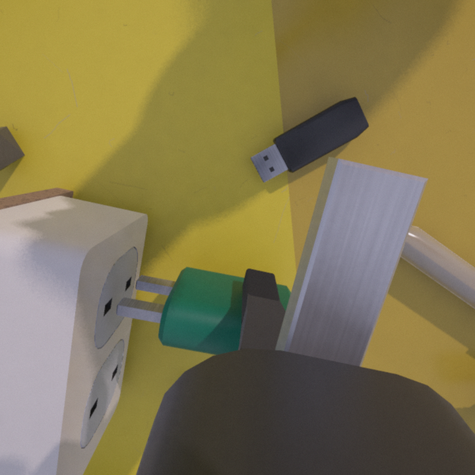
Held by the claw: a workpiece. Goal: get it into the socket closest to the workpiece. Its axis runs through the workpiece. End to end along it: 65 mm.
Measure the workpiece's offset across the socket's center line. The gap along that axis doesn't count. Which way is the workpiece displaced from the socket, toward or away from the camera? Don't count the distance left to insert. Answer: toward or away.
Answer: away
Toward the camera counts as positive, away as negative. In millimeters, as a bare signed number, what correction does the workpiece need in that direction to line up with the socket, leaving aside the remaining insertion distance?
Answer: 2.6
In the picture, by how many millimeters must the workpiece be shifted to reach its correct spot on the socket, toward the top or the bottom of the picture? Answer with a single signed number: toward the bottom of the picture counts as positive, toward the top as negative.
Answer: +1.3 mm
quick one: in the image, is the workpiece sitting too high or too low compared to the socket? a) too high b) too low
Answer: a
